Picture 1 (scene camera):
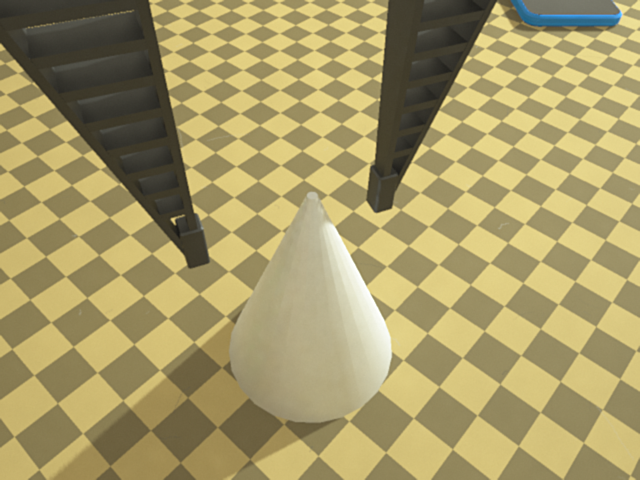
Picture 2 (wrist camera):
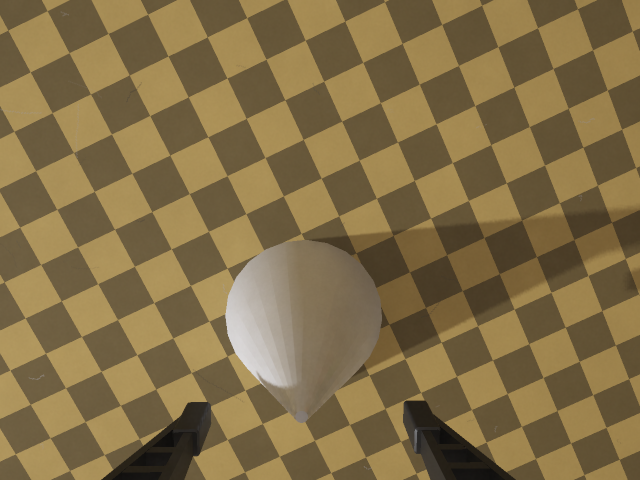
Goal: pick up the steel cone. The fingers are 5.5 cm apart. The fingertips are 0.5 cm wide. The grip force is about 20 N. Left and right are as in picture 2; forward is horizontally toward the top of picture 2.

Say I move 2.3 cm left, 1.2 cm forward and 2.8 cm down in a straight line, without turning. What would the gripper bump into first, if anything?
The steel cone
